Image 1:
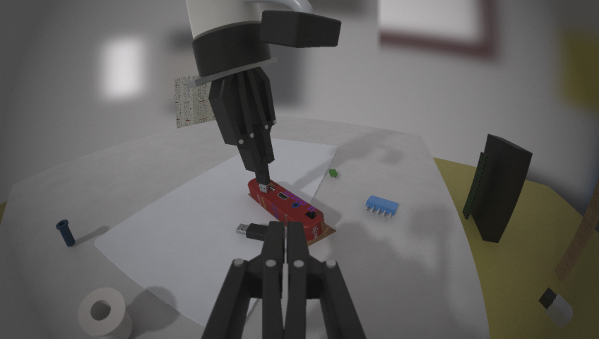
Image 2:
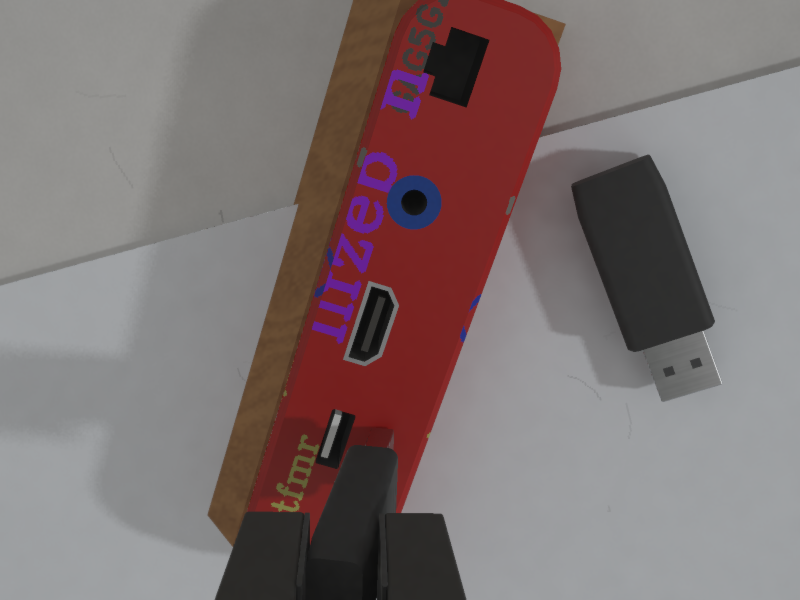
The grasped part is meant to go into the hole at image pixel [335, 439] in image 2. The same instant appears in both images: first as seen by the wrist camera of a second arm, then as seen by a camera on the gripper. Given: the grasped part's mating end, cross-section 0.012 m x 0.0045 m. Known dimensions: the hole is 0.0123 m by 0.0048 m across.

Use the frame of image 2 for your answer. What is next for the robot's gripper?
Swing the grasped part's tail end 8° right, pivoting on its leading end. Roll it 16° clockwise, as seen from its tail end. Move the grasped part 9 mm left and 2 mm closer to the camera. Then push it straight in.
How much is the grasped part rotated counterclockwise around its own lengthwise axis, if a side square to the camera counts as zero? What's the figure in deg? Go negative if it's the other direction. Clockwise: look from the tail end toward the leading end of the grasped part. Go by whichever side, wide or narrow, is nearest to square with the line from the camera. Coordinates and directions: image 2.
14
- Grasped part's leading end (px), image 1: (264, 191)
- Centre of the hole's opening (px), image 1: (271, 188)
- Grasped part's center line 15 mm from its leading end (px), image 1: (263, 180)
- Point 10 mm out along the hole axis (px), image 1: (269, 181)
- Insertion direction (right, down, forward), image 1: [0.14, 0.86, 0.49]
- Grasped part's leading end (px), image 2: (382, 455)
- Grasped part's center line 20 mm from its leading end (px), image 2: (364, 509)
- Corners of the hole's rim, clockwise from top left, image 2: (332, 408), (356, 415), (337, 469), (314, 462)
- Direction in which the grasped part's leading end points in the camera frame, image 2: [0.13, -0.31, 0.94]
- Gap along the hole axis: 1 mm
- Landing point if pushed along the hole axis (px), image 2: (382, 454)
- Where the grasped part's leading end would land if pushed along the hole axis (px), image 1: (264, 191)
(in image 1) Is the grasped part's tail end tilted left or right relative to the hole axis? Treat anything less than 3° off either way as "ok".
Right
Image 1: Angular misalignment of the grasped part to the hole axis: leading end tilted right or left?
Left
